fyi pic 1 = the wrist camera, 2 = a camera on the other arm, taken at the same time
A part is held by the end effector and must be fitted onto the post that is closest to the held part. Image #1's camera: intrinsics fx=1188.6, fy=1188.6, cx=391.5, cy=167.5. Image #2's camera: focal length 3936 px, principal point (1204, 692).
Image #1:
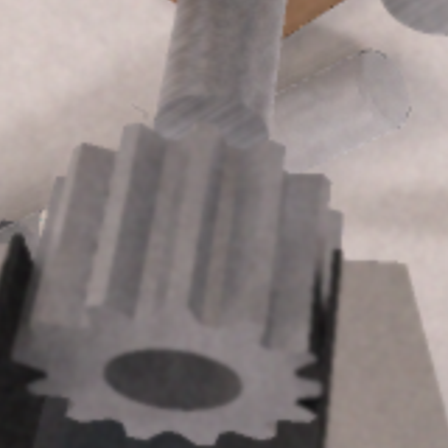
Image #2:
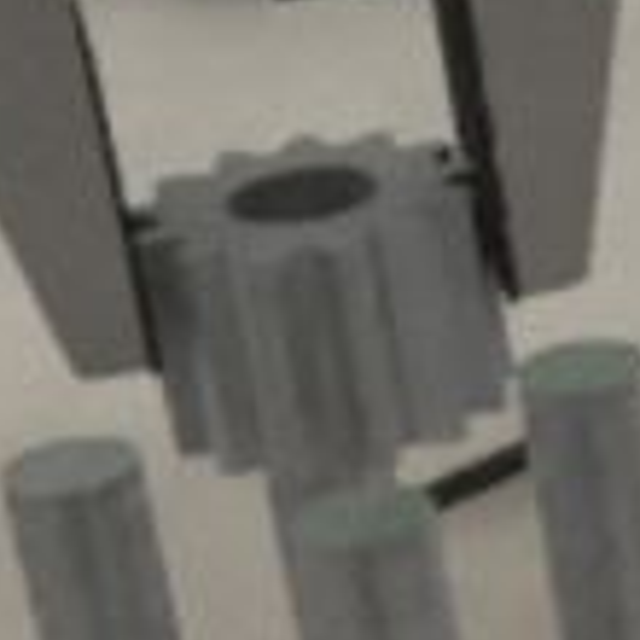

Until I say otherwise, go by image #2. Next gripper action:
It's lined up and straight, so push it straight on.
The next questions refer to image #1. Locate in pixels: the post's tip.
(211, 131)
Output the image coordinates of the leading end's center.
(200, 209)
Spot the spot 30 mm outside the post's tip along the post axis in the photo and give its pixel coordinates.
(160, 445)
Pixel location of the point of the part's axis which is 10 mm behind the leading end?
(184, 311)
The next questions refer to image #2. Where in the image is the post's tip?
(362, 514)
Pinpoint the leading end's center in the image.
(343, 406)
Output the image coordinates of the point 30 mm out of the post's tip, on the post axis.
(285, 122)
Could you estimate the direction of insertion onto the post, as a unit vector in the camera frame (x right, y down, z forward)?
[0.08, 0.88, 0.47]
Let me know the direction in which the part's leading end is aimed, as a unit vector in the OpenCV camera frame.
[0.07, 0.87, 0.48]
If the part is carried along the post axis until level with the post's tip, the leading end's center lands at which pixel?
(364, 513)
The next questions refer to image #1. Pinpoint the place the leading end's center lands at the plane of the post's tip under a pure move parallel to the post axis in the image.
(213, 131)
